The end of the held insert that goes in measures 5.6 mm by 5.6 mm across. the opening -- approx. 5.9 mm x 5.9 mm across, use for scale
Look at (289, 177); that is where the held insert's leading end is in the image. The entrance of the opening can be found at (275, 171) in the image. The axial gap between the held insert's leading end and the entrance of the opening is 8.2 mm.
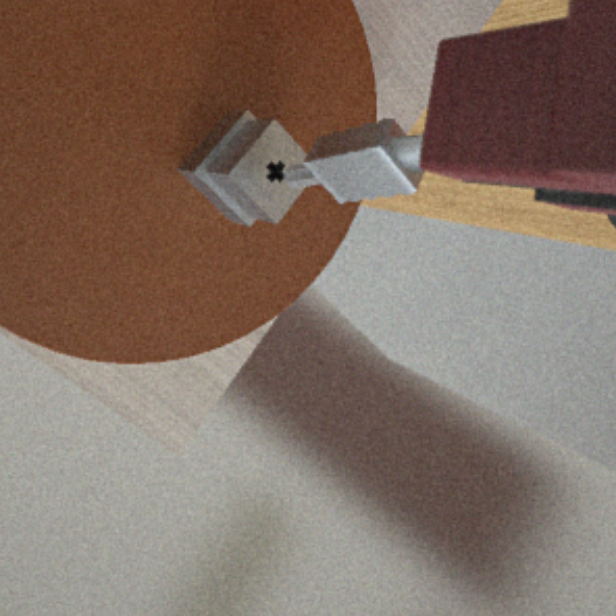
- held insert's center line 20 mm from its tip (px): (349, 165)
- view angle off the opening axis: 30°
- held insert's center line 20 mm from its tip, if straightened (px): (338, 184)
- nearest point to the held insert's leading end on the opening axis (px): (292, 173)
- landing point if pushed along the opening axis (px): (272, 175)
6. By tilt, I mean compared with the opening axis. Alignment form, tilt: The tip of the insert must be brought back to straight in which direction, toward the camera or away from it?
The tip must be brought back 8° away from the camera.
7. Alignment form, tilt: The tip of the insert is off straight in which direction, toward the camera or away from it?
The tip is off straight by 8° toward the camera.
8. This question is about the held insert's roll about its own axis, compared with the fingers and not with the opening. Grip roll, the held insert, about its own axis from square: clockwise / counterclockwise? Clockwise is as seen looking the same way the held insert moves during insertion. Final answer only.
clockwise
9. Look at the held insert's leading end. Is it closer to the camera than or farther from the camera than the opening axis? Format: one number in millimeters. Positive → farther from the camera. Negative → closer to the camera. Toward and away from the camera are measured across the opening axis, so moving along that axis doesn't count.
-1
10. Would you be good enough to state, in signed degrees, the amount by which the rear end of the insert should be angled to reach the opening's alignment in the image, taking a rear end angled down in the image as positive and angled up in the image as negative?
+12°
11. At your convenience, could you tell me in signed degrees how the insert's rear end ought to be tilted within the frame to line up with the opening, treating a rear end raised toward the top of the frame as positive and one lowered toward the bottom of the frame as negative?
-12°
